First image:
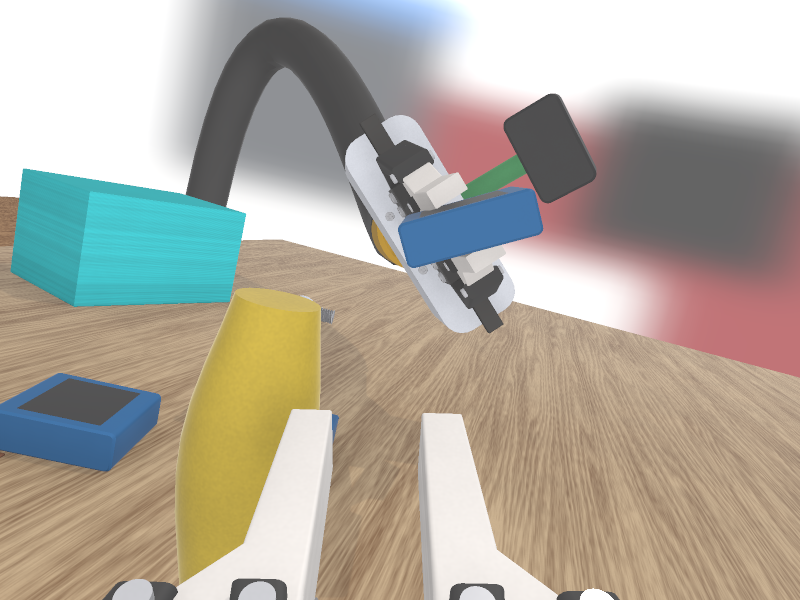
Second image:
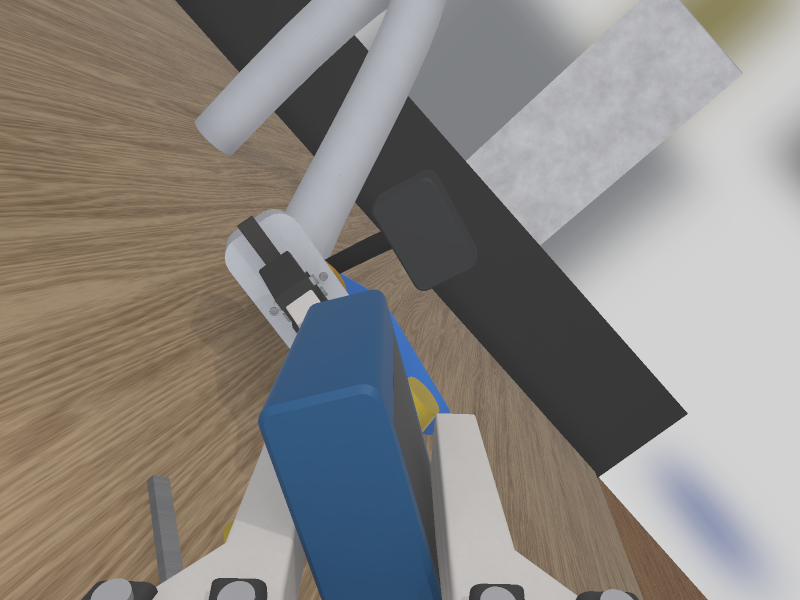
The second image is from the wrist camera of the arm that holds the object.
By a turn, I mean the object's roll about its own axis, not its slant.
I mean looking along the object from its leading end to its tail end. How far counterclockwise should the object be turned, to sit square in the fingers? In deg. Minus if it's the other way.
17
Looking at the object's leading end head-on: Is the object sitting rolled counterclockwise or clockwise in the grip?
clockwise
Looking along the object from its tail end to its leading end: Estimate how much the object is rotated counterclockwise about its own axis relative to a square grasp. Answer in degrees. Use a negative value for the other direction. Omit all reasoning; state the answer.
17
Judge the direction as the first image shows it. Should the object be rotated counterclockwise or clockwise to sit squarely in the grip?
counterclockwise
